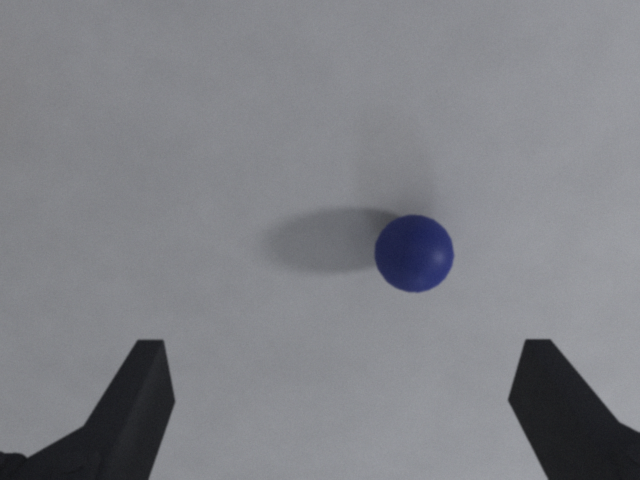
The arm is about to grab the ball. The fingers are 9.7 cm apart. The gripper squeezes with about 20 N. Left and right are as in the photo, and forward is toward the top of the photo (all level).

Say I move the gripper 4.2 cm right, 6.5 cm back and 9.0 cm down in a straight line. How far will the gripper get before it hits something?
All the way
